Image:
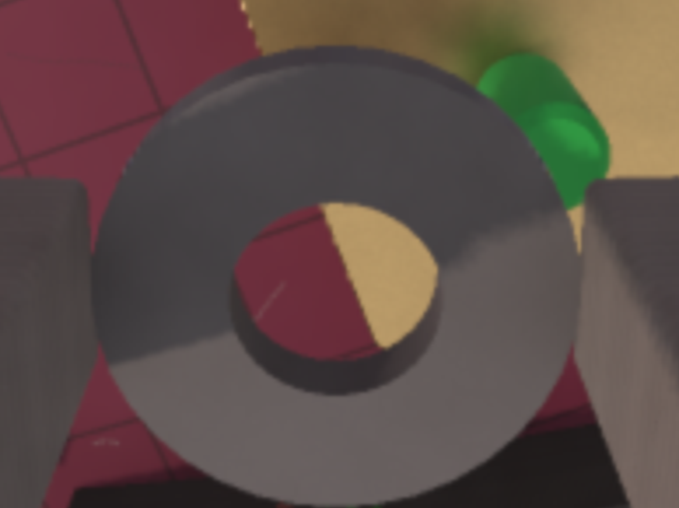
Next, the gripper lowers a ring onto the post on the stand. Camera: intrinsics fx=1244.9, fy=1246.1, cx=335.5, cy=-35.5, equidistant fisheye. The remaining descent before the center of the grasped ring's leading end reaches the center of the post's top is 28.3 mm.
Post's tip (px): [556, 162]
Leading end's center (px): [335, 271]
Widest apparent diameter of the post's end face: 91 px
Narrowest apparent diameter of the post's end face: 84 px
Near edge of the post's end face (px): [546, 121]
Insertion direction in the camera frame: [0.00, -0.16, 0.99]
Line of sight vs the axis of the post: 21°
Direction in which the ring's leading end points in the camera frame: [0.00, -0.16, 0.99]
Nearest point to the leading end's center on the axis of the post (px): [607, 259]
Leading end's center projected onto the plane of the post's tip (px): [335, 171]
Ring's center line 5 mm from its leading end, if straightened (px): [335, 294]
